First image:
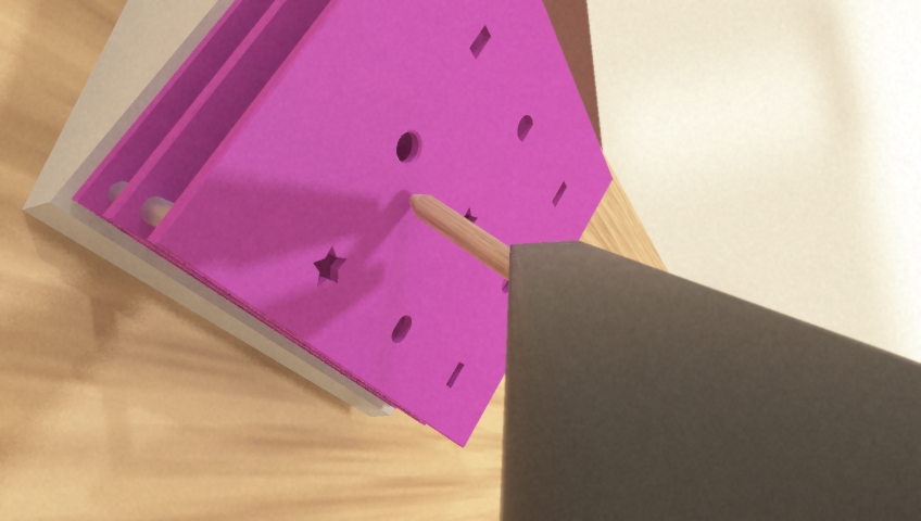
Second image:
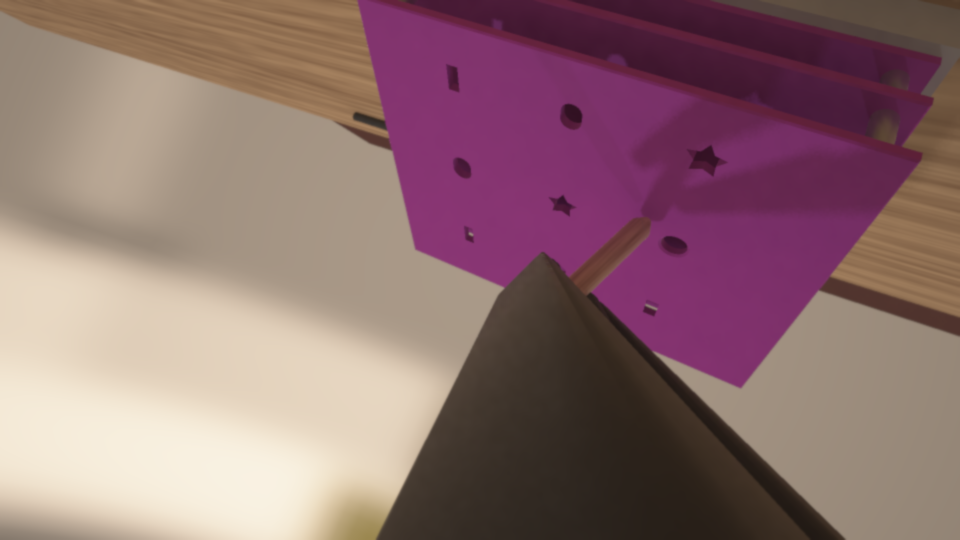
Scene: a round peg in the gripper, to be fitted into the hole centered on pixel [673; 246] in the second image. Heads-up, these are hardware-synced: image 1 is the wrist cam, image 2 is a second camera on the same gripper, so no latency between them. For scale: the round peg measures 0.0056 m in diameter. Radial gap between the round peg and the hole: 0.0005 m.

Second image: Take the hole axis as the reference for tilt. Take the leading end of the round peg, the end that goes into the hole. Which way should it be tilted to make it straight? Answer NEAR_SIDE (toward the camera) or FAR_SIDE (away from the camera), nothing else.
NEAR_SIDE

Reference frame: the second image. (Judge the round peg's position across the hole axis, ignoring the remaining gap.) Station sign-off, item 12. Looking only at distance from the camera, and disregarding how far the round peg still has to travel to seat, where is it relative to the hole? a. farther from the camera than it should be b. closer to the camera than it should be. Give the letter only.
b

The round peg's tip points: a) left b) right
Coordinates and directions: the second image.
b

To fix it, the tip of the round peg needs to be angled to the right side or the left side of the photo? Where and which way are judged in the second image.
It needs to be angled to the left side.

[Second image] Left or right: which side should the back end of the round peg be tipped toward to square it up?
Right

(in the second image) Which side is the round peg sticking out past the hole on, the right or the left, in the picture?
left

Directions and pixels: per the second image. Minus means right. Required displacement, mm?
-8.2 mm
